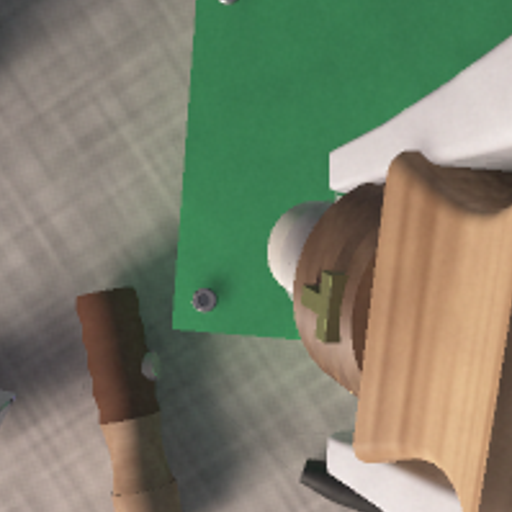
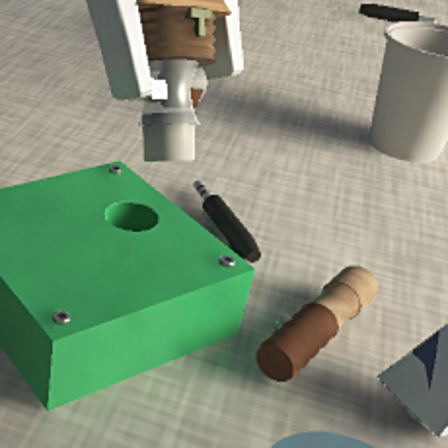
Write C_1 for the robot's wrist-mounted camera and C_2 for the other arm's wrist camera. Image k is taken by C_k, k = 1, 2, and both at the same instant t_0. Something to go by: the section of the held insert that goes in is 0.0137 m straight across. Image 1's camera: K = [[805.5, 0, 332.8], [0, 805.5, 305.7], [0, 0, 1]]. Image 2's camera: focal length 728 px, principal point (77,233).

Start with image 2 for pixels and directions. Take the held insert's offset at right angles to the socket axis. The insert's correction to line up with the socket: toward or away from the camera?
Away
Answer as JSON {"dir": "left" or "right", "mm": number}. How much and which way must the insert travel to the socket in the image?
{"dir": "left", "mm": 7.8}
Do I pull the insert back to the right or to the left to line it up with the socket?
left
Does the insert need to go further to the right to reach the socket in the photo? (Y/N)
N
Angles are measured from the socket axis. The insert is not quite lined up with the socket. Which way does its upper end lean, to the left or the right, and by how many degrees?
To the left, 10.0°
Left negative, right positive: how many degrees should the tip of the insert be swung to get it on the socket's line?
-10.0°
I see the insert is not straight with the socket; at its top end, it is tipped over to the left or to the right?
It is tipped to the left.
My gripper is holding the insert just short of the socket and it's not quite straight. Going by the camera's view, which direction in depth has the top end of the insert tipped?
Away from the camera
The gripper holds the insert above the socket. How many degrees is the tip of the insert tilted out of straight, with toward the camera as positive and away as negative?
+28.4°
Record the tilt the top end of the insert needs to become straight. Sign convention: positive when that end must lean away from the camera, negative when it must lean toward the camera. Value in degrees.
-28.4°
